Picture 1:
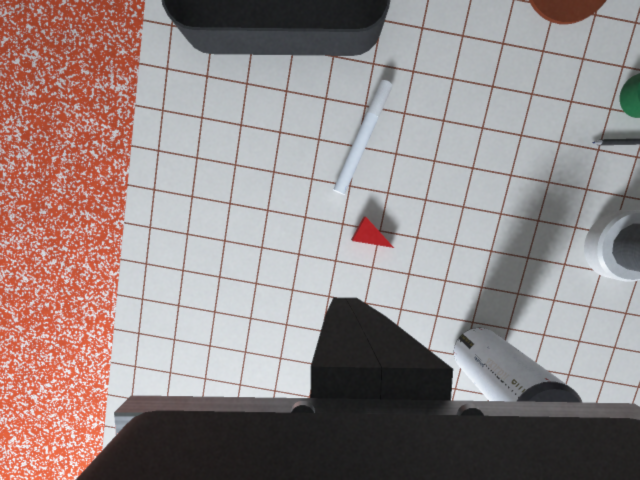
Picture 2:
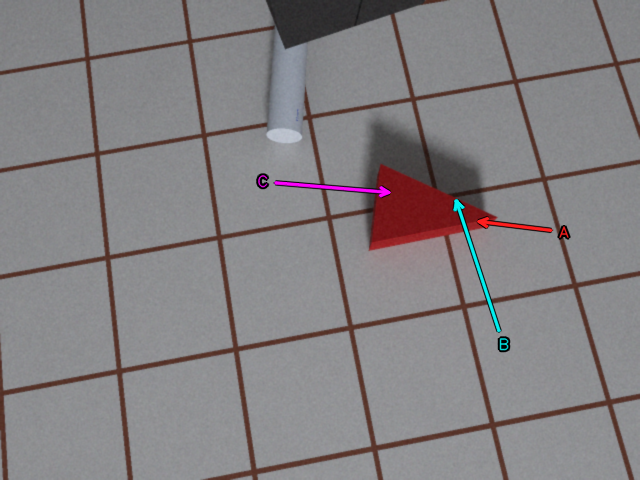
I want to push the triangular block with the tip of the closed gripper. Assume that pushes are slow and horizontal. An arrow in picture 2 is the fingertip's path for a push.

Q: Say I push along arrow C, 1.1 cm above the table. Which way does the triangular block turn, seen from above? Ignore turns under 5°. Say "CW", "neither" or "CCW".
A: CW
